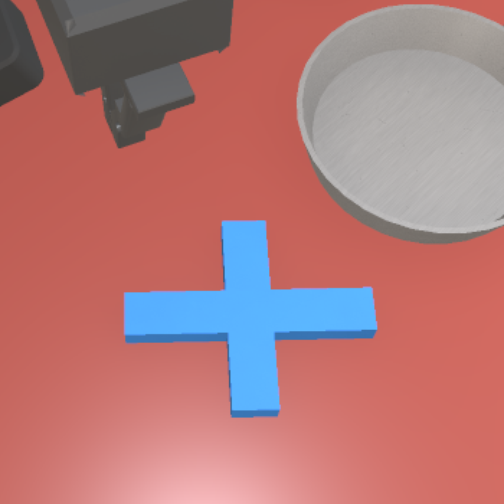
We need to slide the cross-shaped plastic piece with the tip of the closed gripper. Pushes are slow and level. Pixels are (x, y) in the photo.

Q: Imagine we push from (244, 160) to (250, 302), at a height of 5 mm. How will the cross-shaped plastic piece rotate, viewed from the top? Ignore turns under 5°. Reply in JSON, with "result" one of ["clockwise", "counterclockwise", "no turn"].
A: {"result": "no turn"}

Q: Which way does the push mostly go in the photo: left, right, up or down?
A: down
